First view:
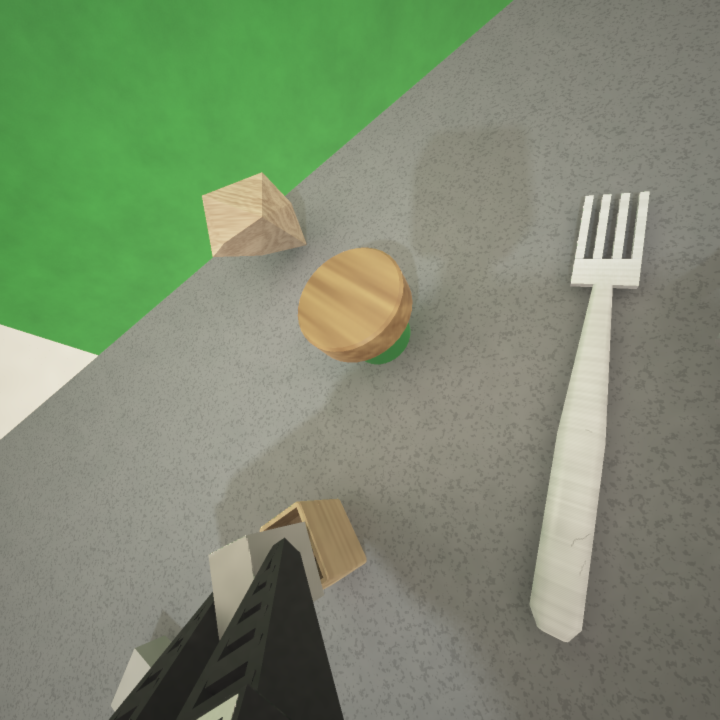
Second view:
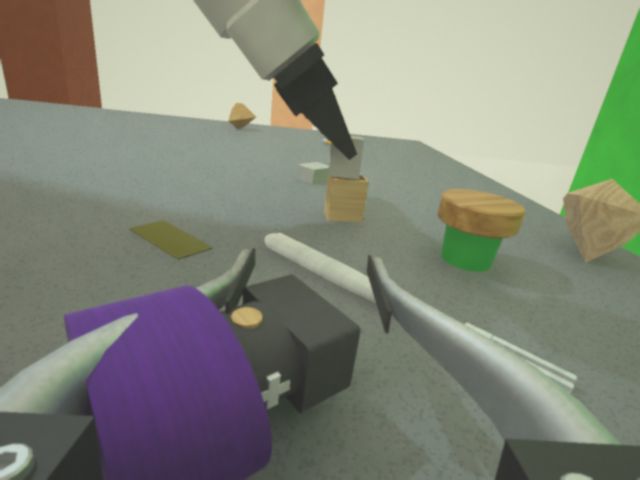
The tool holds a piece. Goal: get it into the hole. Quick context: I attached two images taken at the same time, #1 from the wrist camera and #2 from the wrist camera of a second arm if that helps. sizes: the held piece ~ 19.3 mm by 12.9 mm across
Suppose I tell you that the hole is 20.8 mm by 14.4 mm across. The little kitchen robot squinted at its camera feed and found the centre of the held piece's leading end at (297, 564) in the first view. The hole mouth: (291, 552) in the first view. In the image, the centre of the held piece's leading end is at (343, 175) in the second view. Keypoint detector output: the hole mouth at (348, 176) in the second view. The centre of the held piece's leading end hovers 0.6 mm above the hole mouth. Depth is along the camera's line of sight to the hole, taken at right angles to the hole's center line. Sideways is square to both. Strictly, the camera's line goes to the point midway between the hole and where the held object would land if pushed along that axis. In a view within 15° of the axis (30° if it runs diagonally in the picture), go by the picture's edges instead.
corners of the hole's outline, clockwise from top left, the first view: (262, 531), (296, 506), (323, 577), (285, 603)
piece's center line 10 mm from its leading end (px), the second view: (345, 160)
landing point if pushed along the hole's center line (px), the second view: (343, 176)
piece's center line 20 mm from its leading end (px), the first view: (247, 585)

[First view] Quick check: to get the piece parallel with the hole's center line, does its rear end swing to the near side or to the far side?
near side

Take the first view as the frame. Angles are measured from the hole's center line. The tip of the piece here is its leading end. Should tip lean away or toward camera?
away
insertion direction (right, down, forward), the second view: [-0.11, 0.91, 0.40]
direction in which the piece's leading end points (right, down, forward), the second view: [-0.08, 0.93, 0.37]
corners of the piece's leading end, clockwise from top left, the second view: (328, 172), (357, 174), (359, 179), (328, 176)
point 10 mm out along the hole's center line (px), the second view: (350, 161)

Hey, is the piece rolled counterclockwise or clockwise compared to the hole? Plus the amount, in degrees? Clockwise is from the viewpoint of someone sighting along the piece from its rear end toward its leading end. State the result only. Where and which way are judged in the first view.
clockwise, 8°
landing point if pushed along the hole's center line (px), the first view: (298, 563)

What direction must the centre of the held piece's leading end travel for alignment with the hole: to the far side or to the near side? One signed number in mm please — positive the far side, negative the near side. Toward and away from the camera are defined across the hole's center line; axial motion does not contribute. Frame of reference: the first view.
2

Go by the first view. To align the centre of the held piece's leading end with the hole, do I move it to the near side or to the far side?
far side

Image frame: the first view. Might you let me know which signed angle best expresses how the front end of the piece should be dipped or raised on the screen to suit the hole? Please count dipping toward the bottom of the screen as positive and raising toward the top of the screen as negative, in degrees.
+2°

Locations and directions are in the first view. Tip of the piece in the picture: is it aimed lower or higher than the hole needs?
higher

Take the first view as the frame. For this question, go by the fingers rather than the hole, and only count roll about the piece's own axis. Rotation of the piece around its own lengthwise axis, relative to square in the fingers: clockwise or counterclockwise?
clockwise

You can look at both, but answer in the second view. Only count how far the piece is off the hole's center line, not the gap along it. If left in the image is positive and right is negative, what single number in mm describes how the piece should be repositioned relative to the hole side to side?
-3 mm
